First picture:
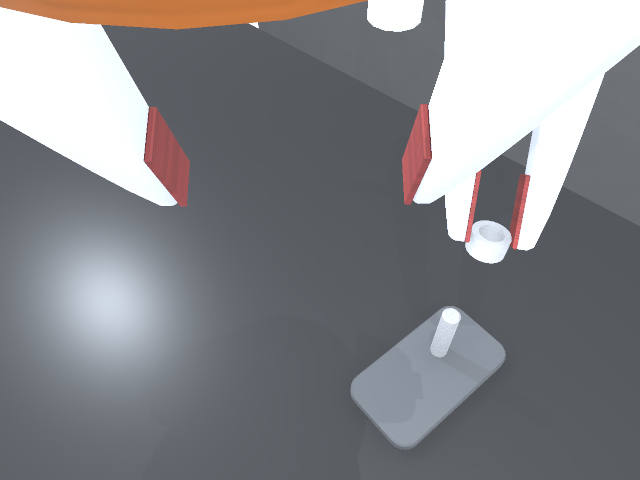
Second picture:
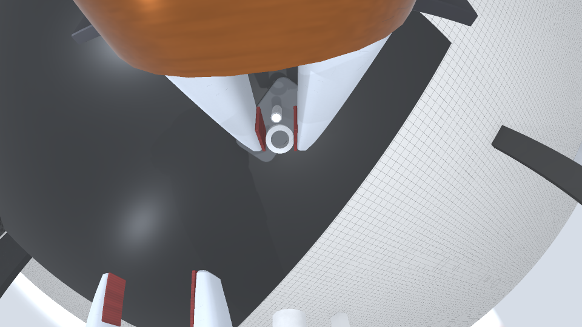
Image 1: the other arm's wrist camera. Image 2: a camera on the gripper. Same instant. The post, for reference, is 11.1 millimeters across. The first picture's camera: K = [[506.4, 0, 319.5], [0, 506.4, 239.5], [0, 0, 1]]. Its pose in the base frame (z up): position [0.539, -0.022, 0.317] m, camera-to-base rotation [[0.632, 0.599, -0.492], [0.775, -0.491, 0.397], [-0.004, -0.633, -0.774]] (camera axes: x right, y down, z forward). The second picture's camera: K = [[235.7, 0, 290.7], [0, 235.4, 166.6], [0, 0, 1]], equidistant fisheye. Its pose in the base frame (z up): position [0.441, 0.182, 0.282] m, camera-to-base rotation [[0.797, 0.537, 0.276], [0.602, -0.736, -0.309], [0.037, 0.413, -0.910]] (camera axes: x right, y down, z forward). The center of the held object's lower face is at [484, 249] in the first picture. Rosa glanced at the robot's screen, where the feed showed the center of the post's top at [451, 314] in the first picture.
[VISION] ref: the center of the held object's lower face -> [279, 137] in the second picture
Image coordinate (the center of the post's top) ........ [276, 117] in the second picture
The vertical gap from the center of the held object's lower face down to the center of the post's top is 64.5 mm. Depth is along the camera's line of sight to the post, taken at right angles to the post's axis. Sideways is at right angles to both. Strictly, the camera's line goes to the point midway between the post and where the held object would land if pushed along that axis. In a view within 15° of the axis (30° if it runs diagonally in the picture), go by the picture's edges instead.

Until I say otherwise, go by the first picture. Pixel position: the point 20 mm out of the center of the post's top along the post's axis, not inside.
[458, 296]

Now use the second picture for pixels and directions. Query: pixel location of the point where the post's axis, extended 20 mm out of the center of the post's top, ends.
[275, 122]

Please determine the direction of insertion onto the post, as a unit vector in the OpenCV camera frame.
[-0.04, -0.41, 0.91]

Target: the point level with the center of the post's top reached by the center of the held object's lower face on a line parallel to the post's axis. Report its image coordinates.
[279, 118]

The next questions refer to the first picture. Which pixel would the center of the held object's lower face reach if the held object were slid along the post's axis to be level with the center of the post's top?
[457, 316]

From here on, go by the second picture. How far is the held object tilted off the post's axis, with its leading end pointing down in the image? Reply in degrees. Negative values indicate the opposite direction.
10

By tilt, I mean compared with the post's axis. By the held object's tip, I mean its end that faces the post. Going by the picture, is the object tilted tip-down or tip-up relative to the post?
tip-down

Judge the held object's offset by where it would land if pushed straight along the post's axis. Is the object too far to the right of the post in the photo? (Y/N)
Y

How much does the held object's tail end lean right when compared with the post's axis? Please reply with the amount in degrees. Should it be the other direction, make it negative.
4

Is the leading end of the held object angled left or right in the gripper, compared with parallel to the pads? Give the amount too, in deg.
6° left

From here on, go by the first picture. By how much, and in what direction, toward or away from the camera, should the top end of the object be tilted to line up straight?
10° toward the camera

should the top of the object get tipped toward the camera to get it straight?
yes
